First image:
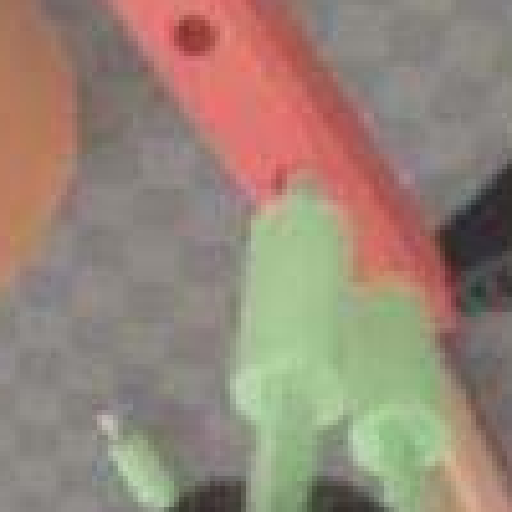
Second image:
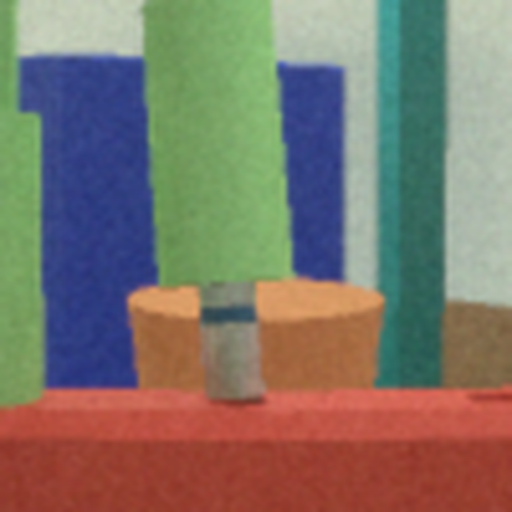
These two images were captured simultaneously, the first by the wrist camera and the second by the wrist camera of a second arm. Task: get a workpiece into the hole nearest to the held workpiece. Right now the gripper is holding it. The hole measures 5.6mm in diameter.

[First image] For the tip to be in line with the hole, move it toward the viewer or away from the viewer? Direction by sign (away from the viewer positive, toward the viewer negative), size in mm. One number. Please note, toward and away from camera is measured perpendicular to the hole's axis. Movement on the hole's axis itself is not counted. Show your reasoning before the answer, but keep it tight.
The first image: tip at (304, 182), hole at (295, 184)
The second image: tip at (234, 397), hole at (236, 399)
Let g be the gap along the axis, d the offset away from the first image's camera, and s the offset to the right in the first image
s ≈ 1.1 mm
In the first image it looks -0.1 mm out along the axis: 0.51 g + 0.86 d - 0.01 s = -0.1
In the second image it looks 0.3 mm out along the axis: 0.98 g + 0.09 d - 0.17 s = 0.3
Solving: g = 0.5 mm, d = -0.4 mm
Final answer: 0.4
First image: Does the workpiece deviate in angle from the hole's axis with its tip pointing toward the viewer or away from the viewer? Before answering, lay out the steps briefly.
If it were straight, the workpiece would be seen about 31° from end-on
It's seen about 38° from end-on
Its back end leans 38 - 31 = 7° away from the viewer, so its tip points toward the viewer
Final answer: toward
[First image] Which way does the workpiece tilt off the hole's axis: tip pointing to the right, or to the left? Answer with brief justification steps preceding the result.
Tip at (304, 182)
30 mm back along its center line: (293, 348)
If it were straight, that would be at (310, 323)
The difference has a component of 18.1 px to the left
At about 9.17 px/mm, that's 18.1 / 9.17 = 2.0 mm
Its back end leans asin(2.0 / 30) = 4° that way, so its tip points to the right
Final answer: right
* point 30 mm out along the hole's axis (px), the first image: (300, 324)
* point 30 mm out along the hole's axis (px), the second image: (236, 75)
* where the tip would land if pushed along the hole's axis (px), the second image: (234, 402)
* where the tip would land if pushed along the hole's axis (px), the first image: (304, 180)
